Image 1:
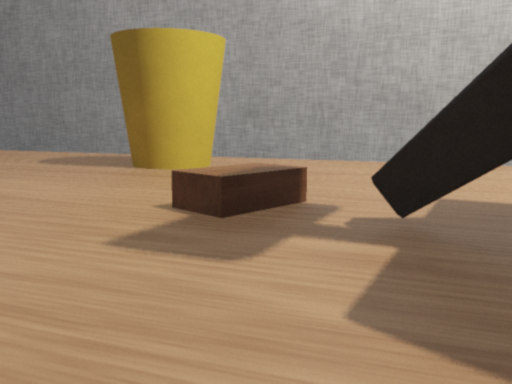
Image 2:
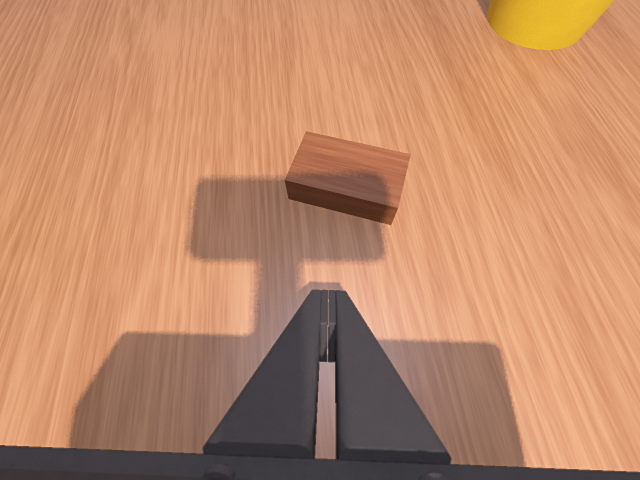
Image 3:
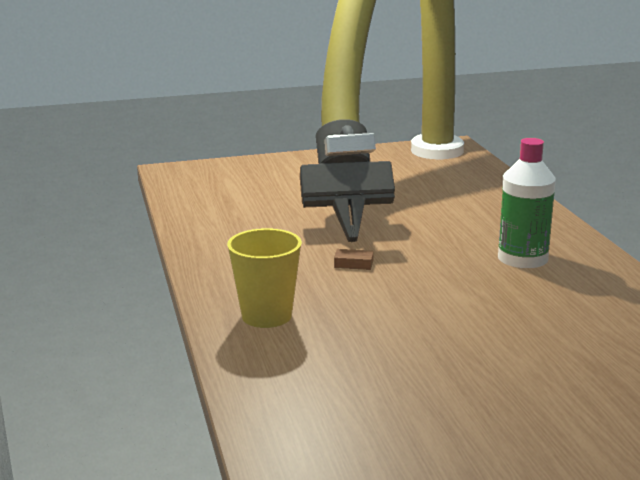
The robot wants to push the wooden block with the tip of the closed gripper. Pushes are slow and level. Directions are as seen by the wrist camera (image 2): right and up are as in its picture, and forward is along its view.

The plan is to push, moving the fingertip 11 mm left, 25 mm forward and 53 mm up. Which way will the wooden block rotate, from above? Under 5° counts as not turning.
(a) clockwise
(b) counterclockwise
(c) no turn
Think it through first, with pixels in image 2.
The push goes from [328, 307] to [302, 176].
In image 2, it goes mostly up.
The center of mass is at [347, 177].
The push's line passes left of the center of mass.
Pushing up, left of the center of mass, turns it clockwise.
Answer: a
